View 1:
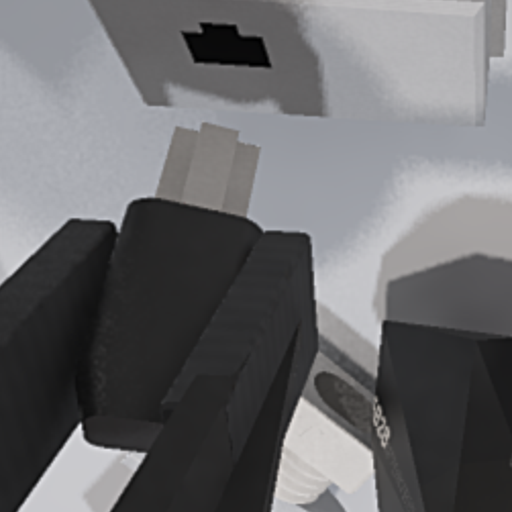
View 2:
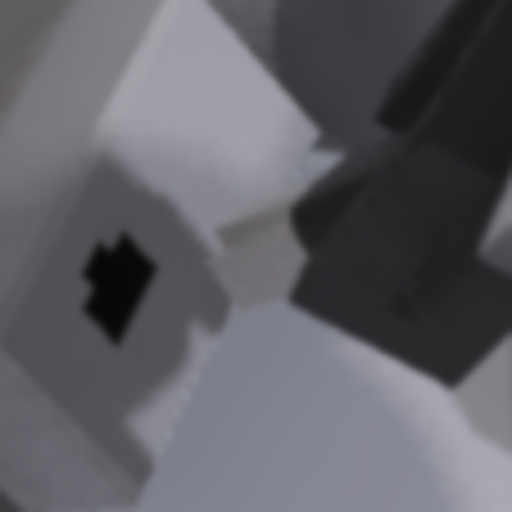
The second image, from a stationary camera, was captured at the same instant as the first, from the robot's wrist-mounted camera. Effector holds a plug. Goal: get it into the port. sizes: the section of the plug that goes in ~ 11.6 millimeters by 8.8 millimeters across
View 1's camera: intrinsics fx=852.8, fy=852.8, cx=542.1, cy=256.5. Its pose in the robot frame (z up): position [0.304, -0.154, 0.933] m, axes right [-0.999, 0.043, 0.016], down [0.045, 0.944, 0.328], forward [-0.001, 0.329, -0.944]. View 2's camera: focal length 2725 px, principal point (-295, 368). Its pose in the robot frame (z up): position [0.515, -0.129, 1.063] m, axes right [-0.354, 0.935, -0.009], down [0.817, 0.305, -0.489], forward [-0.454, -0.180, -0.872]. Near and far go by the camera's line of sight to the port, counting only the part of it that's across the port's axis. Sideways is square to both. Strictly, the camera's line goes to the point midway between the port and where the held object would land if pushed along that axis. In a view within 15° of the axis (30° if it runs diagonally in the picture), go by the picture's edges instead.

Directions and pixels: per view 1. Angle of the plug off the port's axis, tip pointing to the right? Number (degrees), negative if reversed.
0

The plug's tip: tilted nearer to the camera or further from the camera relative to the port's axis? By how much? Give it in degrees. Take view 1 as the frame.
further, 9°

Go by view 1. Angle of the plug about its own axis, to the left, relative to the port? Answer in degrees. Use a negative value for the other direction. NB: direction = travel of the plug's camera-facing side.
-21

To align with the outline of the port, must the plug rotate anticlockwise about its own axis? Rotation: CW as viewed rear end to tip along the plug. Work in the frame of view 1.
yes

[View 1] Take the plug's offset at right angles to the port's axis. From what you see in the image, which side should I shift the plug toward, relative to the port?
The left

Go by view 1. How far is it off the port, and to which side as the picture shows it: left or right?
2.1 mm to the right

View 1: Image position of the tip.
(216, 150)

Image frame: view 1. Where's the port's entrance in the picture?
(227, 50)

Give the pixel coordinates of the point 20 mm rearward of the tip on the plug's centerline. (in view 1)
(188, 262)

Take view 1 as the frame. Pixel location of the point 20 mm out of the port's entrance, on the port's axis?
(198, 157)

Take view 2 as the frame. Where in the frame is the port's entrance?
(120, 288)

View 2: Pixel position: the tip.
(250, 261)

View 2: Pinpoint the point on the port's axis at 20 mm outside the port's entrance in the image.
(253, 266)

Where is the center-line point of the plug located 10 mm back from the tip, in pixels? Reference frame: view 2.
(316, 237)

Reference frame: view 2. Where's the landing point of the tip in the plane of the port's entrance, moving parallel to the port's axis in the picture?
(131, 281)

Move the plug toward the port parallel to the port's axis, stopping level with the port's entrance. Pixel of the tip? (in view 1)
(241, 55)

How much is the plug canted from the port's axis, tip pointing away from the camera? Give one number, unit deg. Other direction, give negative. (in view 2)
3

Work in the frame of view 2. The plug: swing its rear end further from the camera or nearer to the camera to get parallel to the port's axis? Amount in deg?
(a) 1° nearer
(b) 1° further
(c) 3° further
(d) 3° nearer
c
